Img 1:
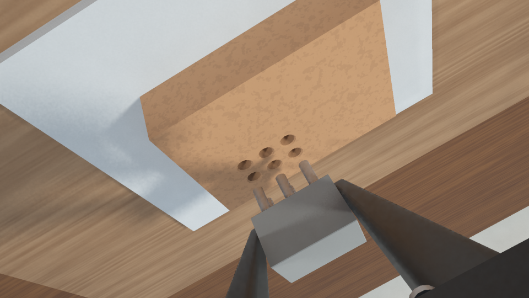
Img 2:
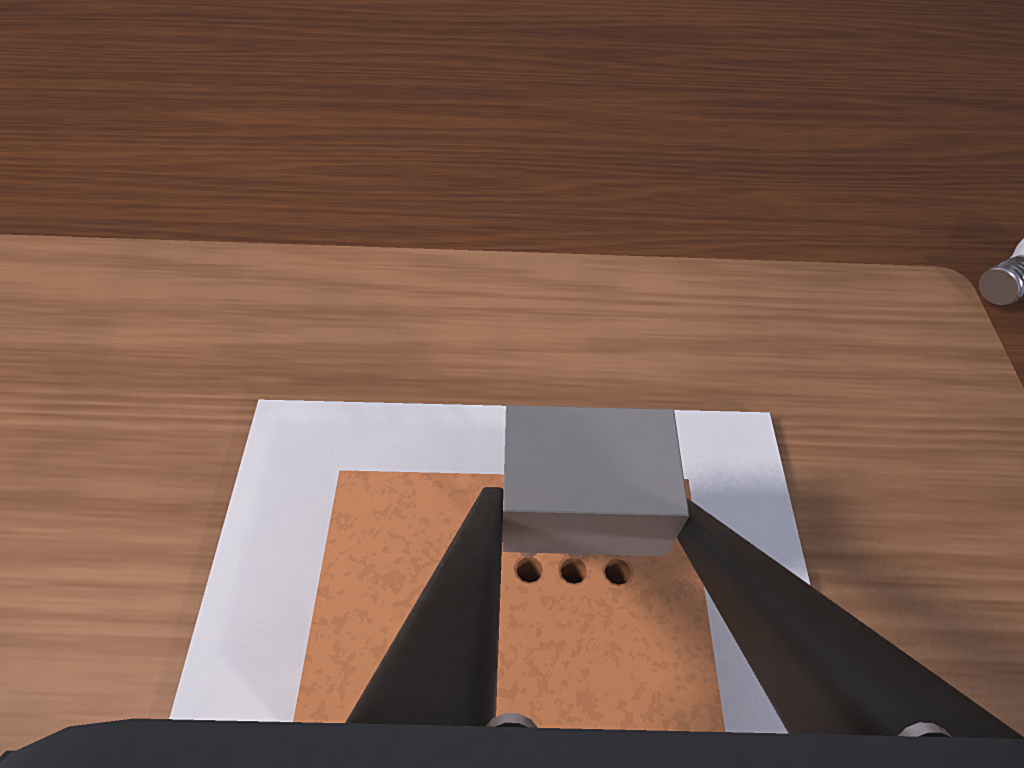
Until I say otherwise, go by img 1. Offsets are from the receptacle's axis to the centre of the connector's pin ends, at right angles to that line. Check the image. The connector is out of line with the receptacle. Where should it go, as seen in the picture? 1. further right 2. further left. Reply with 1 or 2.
2
